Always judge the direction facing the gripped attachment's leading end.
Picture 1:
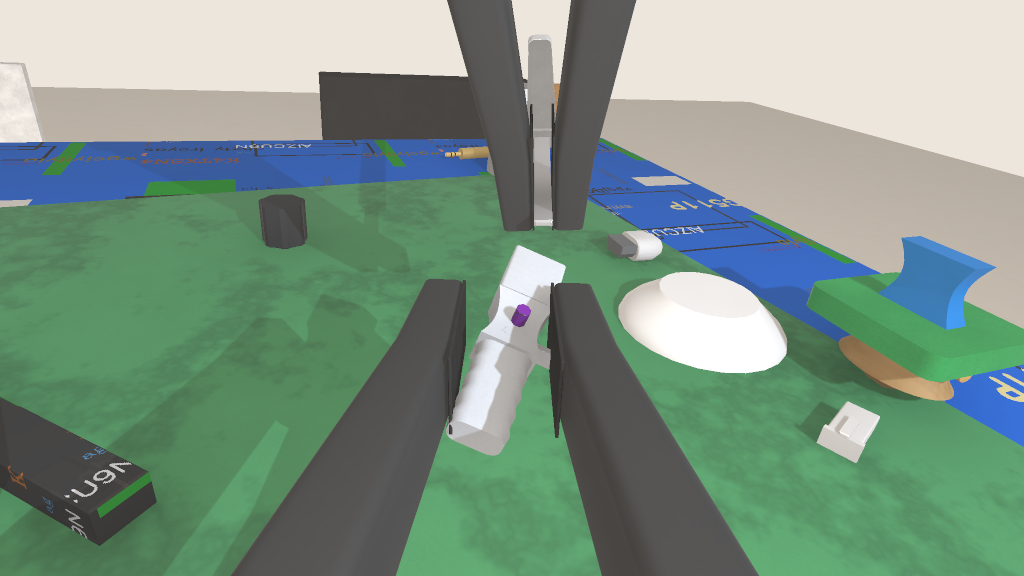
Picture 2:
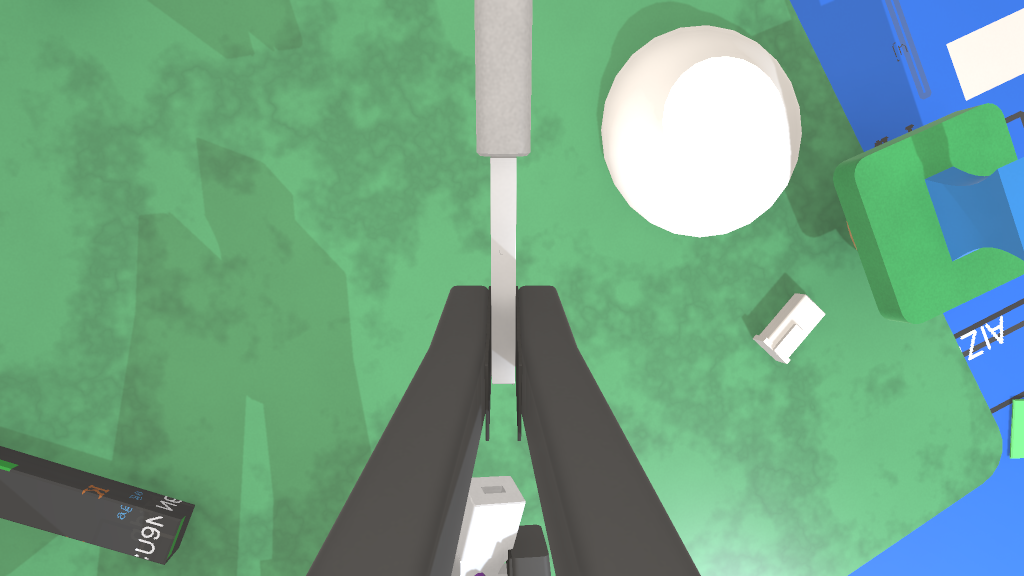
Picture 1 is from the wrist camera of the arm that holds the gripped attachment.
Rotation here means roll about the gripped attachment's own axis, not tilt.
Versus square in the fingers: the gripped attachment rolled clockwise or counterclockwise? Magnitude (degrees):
Counterclockwise, 18 degrees
